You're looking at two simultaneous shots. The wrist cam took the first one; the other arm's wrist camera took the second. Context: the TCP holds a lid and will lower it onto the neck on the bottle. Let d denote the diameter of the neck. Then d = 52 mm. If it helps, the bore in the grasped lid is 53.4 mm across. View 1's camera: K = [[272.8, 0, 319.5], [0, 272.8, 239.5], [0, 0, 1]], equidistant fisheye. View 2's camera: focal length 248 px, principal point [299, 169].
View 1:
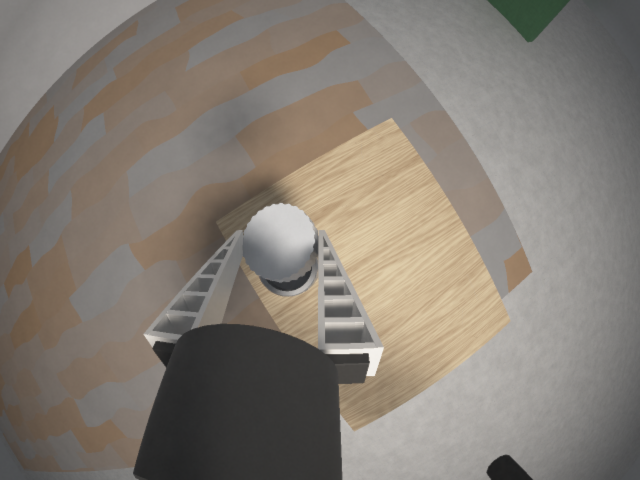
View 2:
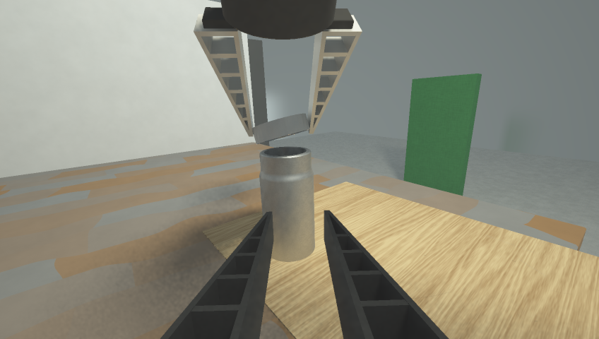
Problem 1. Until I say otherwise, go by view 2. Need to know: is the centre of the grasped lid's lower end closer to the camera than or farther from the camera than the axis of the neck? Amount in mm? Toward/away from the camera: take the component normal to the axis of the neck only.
farther, 16 mm
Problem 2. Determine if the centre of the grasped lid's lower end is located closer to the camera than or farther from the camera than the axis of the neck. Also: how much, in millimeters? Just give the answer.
farther, 16 mm
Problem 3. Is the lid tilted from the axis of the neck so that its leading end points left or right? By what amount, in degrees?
right, 13.0 deg
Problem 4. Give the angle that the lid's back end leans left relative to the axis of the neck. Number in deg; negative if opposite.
13.0
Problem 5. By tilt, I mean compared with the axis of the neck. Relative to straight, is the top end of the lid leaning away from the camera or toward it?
It leans 9.6 degrees away from the camera.
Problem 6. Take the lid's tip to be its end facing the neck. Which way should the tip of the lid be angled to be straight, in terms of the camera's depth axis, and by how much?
Away from the camera, 9.6°
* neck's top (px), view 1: [286, 265]
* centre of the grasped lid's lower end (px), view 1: [284, 245]
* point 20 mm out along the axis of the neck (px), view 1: [283, 266]
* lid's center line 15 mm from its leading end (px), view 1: [277, 240]
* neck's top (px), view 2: [285, 151]
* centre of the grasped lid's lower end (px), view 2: [283, 136]
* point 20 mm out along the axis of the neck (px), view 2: [284, 131]
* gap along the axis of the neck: 12 mm
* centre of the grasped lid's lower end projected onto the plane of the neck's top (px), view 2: [283, 148]
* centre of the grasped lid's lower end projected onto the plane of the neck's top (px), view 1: [286, 246]
